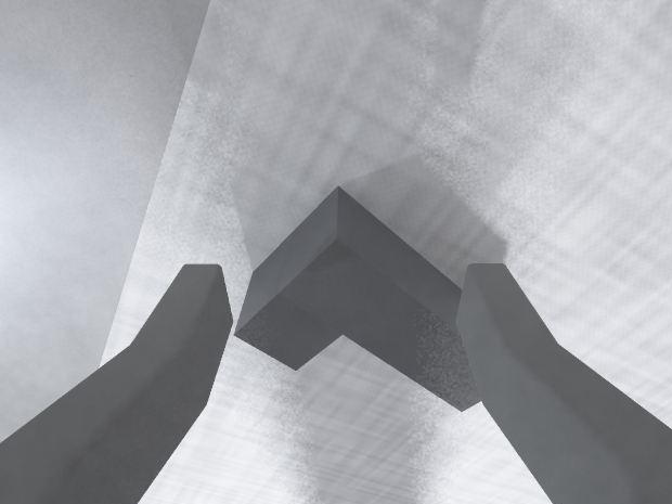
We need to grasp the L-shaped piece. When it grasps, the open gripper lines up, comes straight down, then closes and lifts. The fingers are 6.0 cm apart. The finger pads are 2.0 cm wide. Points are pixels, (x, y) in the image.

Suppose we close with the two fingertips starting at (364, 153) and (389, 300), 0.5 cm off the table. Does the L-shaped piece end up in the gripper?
No
